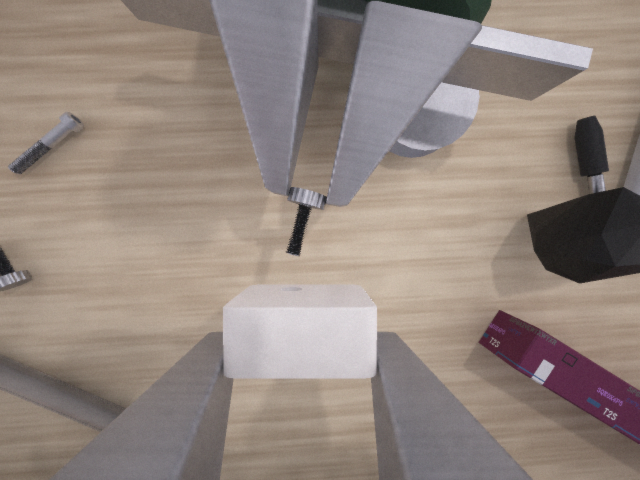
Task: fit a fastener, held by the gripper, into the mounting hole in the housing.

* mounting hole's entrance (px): [291, 289]
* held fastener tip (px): [292, 254]
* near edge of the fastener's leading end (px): [292, 255]
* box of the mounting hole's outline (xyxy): [280, 287, 302, 291]
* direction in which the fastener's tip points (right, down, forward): [-0.25, 0.97, 0.03]
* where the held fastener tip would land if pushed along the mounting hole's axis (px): [292, 285]
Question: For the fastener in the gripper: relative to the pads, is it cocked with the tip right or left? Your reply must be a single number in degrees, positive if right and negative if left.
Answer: -3
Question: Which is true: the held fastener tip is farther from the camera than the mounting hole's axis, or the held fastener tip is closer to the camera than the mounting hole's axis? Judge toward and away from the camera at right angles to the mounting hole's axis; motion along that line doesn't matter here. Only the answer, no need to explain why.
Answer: farther
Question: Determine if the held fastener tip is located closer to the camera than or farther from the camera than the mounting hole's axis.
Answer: farther
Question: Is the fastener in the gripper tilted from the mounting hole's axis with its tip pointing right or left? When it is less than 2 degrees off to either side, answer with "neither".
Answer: left
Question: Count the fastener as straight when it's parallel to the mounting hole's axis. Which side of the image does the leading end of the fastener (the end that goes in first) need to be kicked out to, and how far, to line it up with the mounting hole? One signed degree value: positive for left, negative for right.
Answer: -15°
